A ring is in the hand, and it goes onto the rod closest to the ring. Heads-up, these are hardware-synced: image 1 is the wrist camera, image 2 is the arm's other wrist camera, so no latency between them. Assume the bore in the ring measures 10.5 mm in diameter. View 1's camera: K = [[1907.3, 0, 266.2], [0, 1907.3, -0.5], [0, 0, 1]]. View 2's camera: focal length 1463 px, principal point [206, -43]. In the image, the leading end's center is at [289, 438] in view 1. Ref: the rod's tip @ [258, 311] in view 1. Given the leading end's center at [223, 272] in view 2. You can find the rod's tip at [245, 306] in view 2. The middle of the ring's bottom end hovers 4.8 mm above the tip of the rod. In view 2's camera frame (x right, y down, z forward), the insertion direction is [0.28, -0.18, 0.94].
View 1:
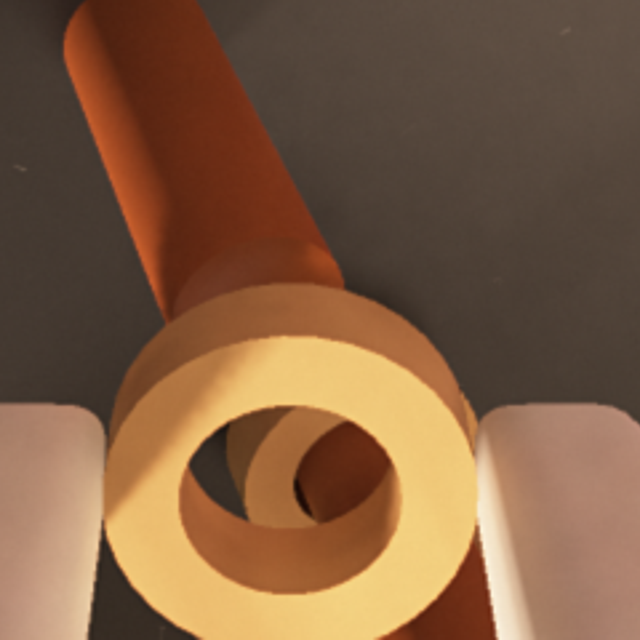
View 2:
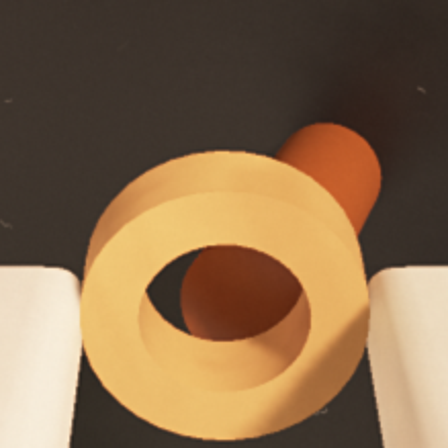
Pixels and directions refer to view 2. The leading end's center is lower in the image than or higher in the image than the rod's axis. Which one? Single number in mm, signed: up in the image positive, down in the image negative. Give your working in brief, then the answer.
Leading end at [223, 272], rod at [245, 306]
Gap along the axis ≈ 4.8 mm
Pushed straight on, it lands at [242, 245]
Its miss has a component of 60.8 px up in the image
Scale that way ≈ 13.97 px/mm
Offset = 60.8 / 13.97 = 4.4 mm
Final answer: 4.4

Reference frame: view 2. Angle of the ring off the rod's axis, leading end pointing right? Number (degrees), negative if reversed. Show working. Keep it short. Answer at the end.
Leading end at [223, 272]
10 mm back along its center line: [225, 366]
If it were straight, that would be at [177, 338]
The difference has a component of 46.4 px right
At about 16.77 px/mm, that's 46.4 / 16.77 = 2.8 mm
Its back end leans asin(2.8 / 10) = 16° that way, so its leading end points left
Final answer: -16

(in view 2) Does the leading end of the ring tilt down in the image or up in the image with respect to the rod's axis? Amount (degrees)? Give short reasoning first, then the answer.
Leading end at [223, 272]
10 mm back along its center line: [225, 366]
If it were straight, that would be at [177, 338]
The difference has a component of 26.2 px down in the image
At about 16.16 px/mm, that's 26.2 / 16.16 = 1.6 mm
Its back end leans asin(1.6 / 10) = 9° that way, so its leading end points up in the image
Final answer: up, 9°
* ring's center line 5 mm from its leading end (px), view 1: [290, 498]
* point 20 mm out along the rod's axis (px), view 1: [391, 603]
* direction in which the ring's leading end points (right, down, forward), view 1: [0.00, -0.34, 0.94]
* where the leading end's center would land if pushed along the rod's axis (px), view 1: [262, 377]
